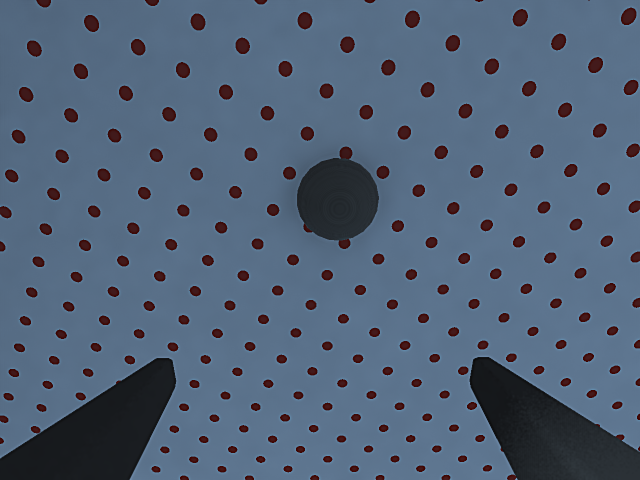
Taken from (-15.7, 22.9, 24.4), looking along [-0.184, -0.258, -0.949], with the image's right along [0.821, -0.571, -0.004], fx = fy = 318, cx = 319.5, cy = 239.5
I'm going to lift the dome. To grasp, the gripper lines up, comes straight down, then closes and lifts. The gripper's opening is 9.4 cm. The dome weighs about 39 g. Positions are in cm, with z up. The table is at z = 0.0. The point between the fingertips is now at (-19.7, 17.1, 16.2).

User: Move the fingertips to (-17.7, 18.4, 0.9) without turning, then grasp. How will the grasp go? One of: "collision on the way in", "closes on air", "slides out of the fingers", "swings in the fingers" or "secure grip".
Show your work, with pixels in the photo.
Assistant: Open fingertips: (270, 202) and (396, 201)
Their height above the table: 0.9 cm
Way in: clear.
The fingers overlap it by 2.2 cm from their tips.
Width at the pads: 6.0 cm
Once gripped, the pads press on it about 20° from head-on.
Weight: about 39 g
Center of mass: (338, 203), 0.0 cm horizontally from the middle of where it's gripped
The pads can hold that.
Answer: secure grip
